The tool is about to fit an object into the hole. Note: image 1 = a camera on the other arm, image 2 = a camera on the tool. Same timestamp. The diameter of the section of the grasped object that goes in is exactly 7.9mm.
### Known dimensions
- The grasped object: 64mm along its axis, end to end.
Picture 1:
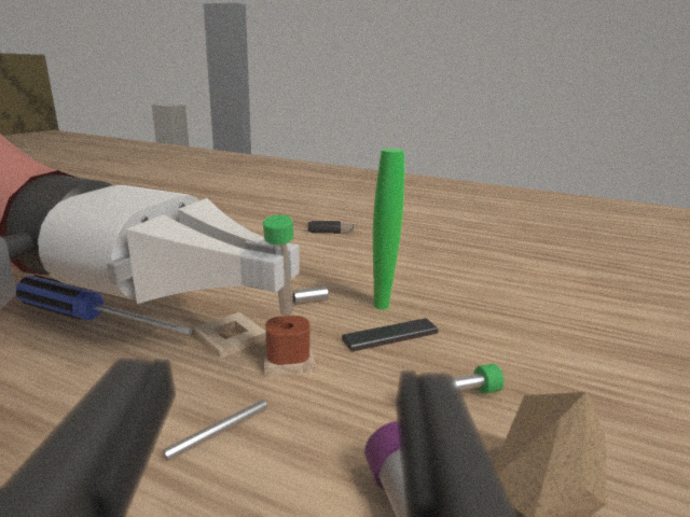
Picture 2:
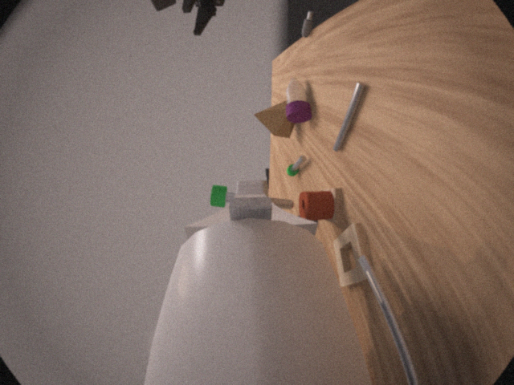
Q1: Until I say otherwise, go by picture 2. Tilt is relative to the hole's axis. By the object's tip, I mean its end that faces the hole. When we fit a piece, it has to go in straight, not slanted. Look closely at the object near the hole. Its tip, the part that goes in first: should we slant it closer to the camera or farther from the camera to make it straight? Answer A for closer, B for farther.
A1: A

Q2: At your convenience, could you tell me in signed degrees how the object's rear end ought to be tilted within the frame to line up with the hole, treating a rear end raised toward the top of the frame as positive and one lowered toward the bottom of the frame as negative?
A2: -8°
